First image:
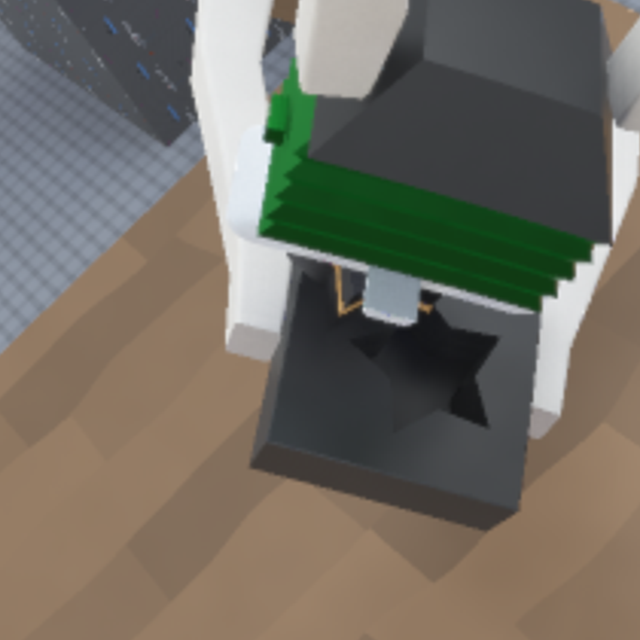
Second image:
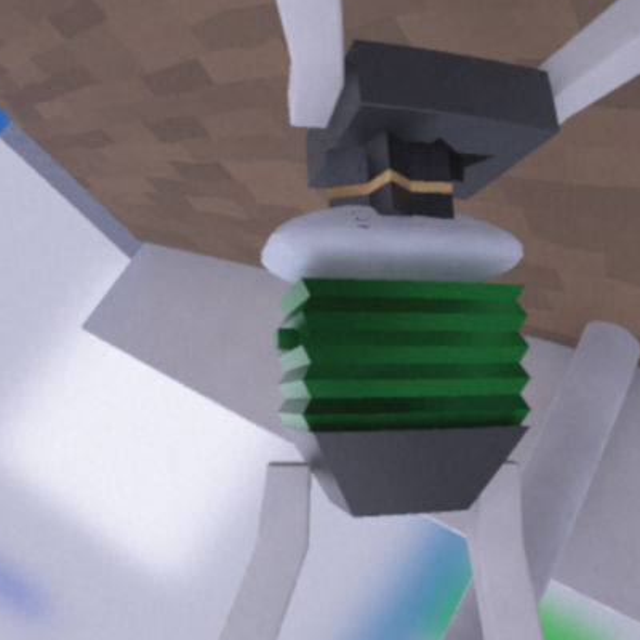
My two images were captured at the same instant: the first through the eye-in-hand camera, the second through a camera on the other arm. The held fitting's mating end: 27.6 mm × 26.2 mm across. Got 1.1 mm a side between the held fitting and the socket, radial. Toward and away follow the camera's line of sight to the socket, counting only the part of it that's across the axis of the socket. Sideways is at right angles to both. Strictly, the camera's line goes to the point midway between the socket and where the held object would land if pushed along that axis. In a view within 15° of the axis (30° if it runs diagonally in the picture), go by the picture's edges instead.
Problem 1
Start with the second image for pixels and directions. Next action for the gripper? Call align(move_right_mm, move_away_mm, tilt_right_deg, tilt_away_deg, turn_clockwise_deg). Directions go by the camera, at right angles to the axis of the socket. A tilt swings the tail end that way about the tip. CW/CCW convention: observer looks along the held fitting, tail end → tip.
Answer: align(11.4, 17.8, 0, -1, 2)
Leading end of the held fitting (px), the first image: [358, 276]
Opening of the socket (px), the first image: [431, 363]
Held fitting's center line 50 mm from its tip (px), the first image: [446, 140]
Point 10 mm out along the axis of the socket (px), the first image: [448, 343]
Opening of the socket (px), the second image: [433, 164]
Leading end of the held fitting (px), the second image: [386, 152]
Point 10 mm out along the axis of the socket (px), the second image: [437, 201]
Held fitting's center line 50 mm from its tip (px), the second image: [398, 372]
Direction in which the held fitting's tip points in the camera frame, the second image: [0.01, -0.99, 0.11]
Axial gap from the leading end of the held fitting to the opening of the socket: 3.4 mm
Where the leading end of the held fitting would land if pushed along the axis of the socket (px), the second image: [384, 139]
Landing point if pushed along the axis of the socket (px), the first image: [353, 284]
